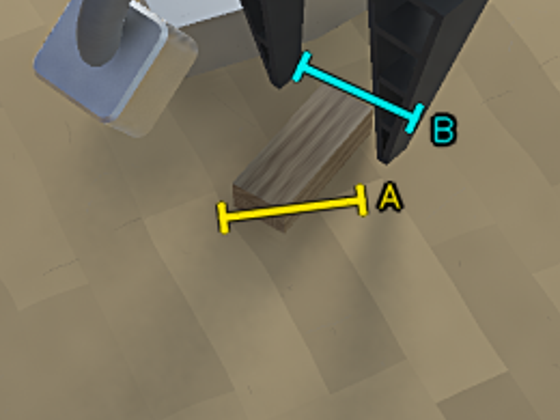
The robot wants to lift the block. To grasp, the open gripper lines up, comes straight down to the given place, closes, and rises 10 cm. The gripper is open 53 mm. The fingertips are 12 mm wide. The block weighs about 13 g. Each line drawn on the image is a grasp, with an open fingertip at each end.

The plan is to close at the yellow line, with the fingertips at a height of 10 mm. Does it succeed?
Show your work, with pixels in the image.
Open fingertips: (223, 217) and (361, 200)
Way in: clear.
The fingers overlap it by 5 mm from their tips.
They only catch its edge, so the first finger pushes it aside.
Answer: No
